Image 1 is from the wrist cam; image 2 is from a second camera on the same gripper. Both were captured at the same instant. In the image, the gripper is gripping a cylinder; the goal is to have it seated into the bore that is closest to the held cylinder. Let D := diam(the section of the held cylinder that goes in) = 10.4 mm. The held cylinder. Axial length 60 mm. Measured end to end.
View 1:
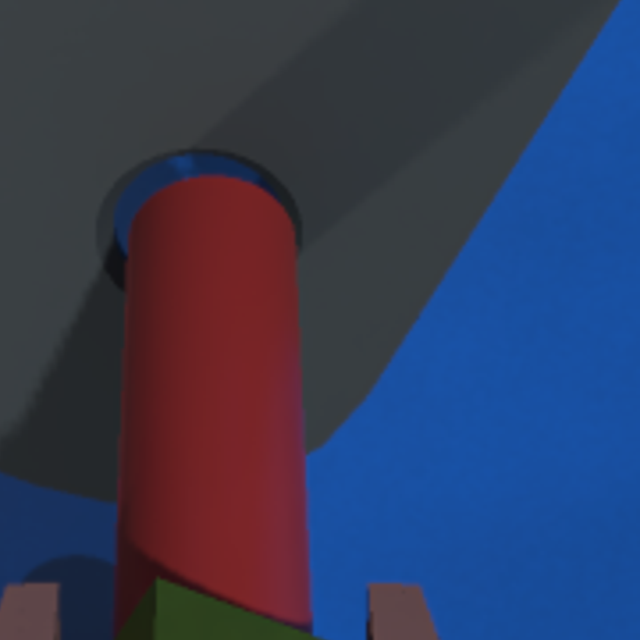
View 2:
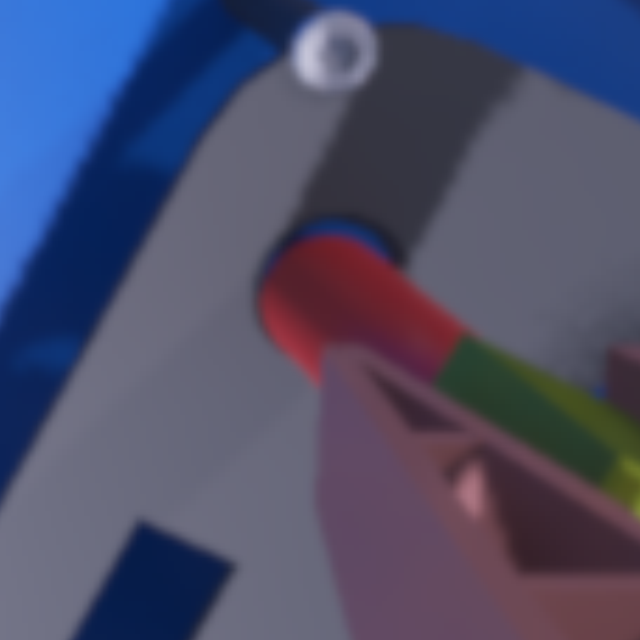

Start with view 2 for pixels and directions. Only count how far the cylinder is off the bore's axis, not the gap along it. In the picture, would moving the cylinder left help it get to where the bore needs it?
No
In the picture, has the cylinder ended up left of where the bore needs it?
Yes
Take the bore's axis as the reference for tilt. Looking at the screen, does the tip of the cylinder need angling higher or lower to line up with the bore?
Higher
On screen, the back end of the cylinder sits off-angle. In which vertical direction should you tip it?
Down
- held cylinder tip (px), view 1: (211, 243)
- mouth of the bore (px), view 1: (198, 235)
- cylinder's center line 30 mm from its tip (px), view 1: (212, 603)
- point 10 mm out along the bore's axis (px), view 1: (198, 334)
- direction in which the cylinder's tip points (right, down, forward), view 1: [0.00, -0.48, 0.87]
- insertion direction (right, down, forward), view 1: [0.00, -0.44, 0.90]
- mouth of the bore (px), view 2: (332, 289)
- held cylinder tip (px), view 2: (327, 299)
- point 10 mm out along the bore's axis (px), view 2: (371, 331)
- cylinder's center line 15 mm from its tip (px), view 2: (388, 355)
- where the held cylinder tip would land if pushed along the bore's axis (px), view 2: (322, 293)
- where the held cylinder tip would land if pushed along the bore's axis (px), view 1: (211, 230)
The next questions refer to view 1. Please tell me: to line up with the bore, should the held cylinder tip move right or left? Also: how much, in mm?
left, 1 mm
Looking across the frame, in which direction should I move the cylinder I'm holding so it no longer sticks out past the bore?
To the left.
